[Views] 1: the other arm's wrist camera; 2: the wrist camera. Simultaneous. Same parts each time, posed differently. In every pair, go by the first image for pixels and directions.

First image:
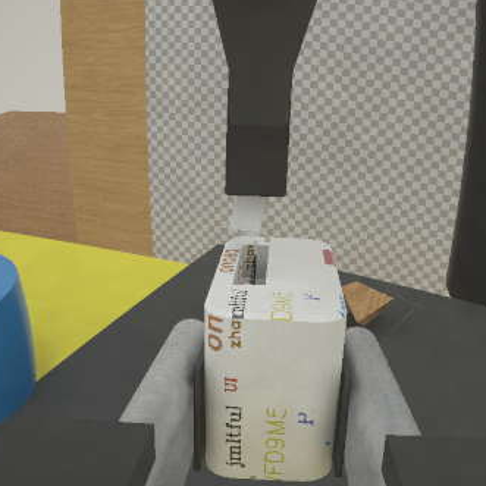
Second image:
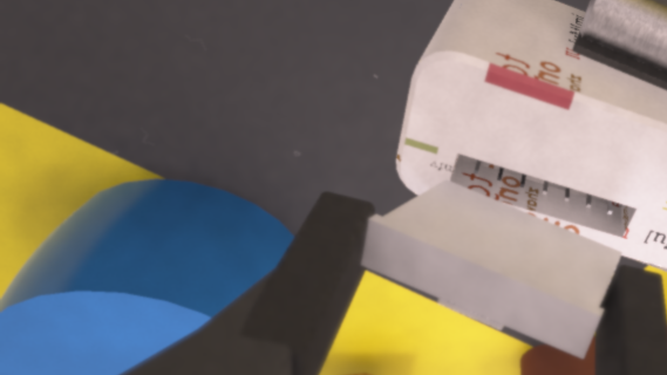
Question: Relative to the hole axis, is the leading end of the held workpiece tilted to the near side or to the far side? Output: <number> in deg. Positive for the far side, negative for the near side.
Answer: -16.5
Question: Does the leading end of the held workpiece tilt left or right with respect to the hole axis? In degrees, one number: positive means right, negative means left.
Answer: -14.2
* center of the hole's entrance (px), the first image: (252,262)

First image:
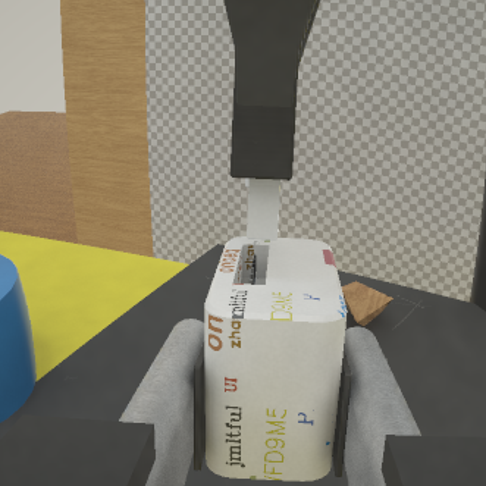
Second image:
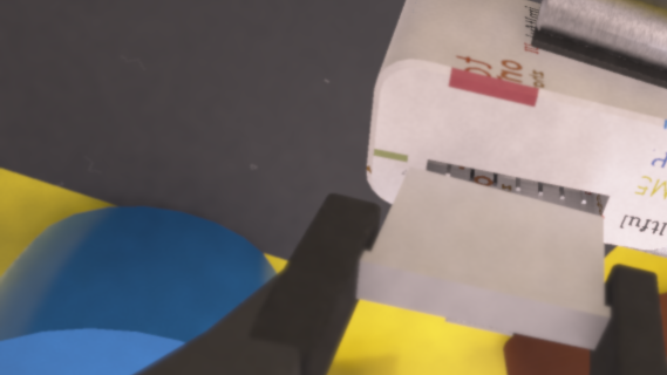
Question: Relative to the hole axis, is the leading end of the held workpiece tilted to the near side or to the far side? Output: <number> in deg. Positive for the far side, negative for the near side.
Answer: -6.5
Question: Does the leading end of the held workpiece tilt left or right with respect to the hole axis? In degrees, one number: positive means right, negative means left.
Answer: -0.3
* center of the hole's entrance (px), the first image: (252,262)

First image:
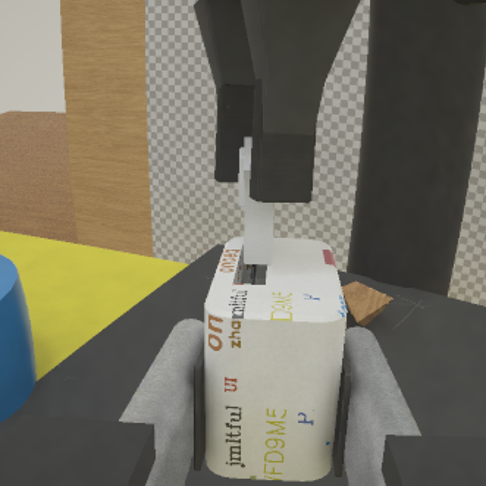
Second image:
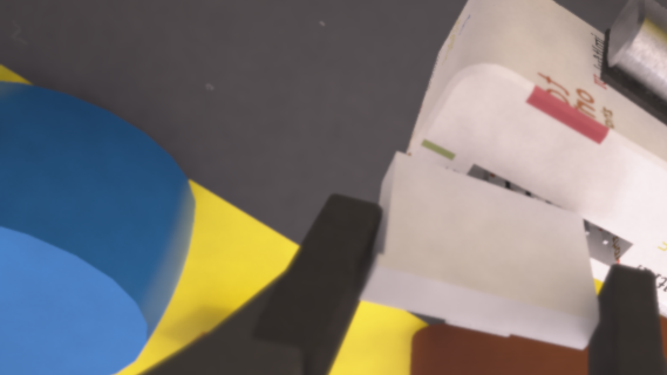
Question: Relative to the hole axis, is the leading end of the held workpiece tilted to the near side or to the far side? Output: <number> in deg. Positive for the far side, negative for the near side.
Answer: 7.2
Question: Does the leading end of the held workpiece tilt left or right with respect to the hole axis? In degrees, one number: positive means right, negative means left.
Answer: 0.9
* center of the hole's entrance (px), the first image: (252,262)

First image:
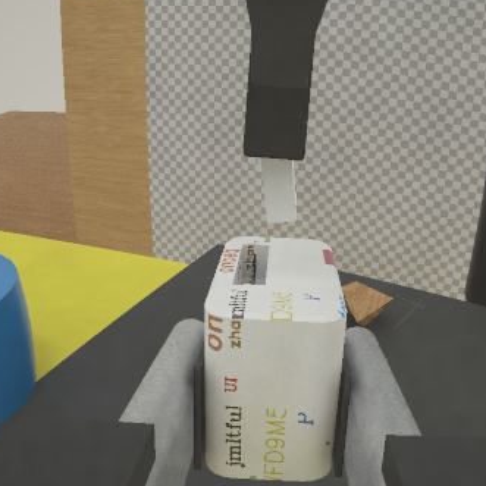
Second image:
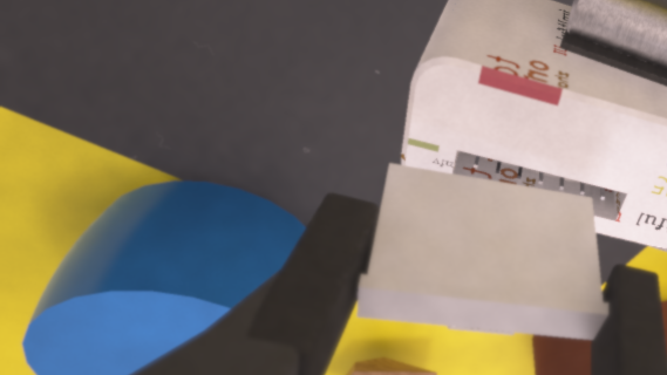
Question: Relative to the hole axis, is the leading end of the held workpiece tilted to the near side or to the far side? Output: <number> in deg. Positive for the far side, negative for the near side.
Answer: 6.5
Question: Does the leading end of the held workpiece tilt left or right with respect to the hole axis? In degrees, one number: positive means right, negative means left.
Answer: 7.6
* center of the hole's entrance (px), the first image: (252,262)

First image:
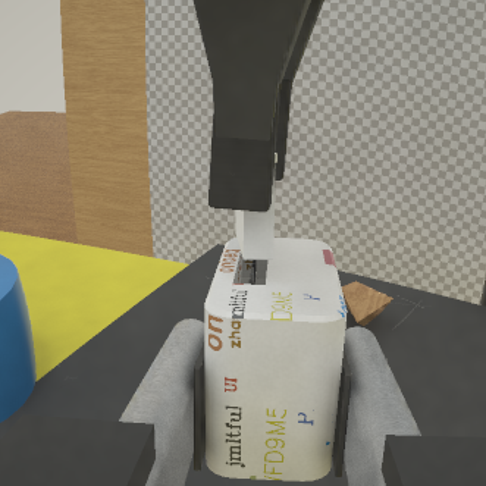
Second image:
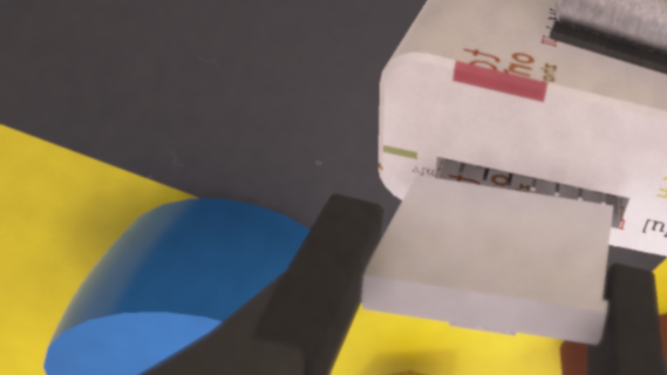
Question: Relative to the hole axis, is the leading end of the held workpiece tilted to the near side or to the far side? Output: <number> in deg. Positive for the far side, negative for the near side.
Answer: -4.3
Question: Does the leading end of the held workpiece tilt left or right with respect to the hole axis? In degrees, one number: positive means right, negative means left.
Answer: 1.3
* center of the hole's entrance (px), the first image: (252,262)
